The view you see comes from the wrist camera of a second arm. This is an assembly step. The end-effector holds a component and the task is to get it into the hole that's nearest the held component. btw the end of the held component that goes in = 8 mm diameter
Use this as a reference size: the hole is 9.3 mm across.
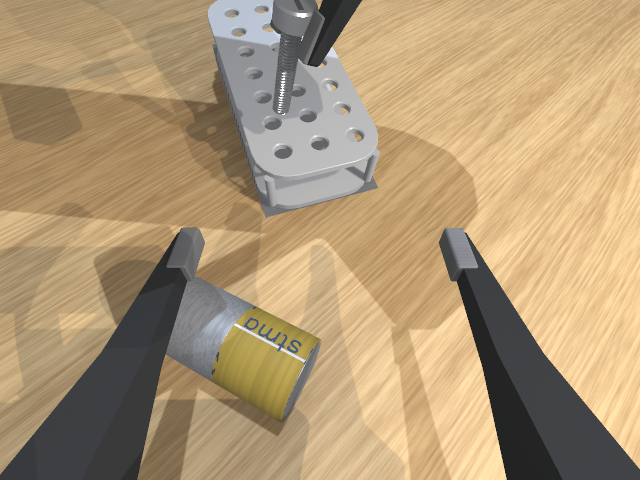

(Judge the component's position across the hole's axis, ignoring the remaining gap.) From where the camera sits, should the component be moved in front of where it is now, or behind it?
in front
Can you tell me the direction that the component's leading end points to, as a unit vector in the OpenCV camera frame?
[-0.22, 0.41, 0.88]
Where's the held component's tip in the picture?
(280, 109)
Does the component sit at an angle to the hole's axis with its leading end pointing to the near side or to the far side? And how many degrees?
Far side, 1°
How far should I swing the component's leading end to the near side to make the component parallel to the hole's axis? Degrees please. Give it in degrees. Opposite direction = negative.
1
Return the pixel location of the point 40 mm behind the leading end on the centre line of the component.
(293, 22)
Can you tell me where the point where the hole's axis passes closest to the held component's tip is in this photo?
(280, 116)
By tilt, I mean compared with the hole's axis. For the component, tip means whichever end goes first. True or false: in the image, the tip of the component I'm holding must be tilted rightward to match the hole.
True
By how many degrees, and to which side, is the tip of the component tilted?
9° to the left
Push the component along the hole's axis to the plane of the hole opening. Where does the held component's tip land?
(283, 143)
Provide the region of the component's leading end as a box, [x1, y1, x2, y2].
[272, 103, 288, 115]
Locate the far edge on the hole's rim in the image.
(282, 143)
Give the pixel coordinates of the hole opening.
(282, 150)
